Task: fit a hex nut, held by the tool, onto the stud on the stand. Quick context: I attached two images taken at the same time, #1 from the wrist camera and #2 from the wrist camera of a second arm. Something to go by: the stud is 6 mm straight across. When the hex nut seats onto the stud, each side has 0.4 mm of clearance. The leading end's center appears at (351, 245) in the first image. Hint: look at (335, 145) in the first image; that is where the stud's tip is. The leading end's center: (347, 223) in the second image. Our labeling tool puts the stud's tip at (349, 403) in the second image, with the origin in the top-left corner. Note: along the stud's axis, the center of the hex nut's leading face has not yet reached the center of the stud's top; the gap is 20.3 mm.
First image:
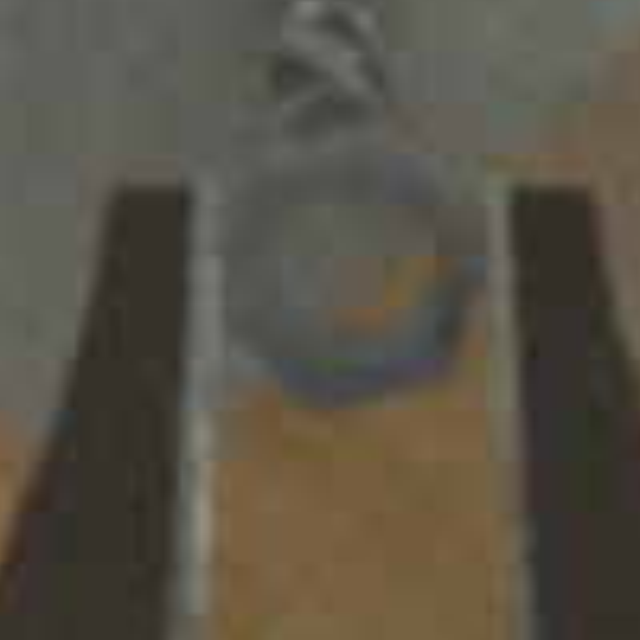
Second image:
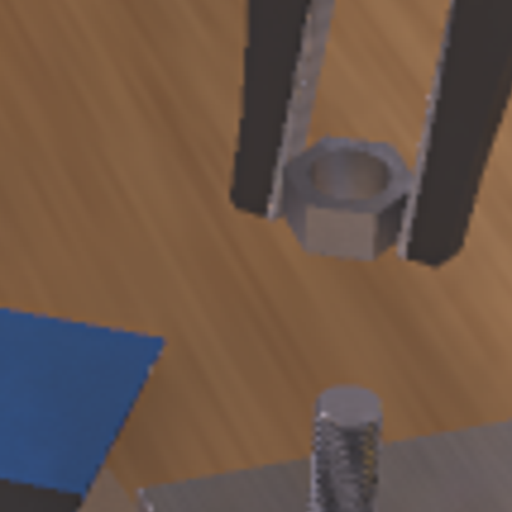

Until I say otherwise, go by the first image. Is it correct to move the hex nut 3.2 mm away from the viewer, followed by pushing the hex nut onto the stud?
Not yet. Swing the hex nut's back end 6° away from the viewer, pivoting on its leading end. Then make that move, and push it straight on.
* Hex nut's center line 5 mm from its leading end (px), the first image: (351, 281)
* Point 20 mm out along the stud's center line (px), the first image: (348, 317)
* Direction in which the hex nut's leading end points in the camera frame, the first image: [0.01, -0.08, 1.00]
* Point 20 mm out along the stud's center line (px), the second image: (363, 208)
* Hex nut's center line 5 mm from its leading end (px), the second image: (350, 175)
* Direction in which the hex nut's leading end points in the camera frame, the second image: [0.00, 0.75, 0.66]
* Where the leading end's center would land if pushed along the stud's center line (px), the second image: (333, 422)
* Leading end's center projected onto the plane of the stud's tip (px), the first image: (337, 79)
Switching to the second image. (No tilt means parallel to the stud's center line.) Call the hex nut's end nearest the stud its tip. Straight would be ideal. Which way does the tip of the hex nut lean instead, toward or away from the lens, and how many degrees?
Away from the lens, 6°
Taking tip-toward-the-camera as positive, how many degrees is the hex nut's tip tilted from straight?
-6 degrees
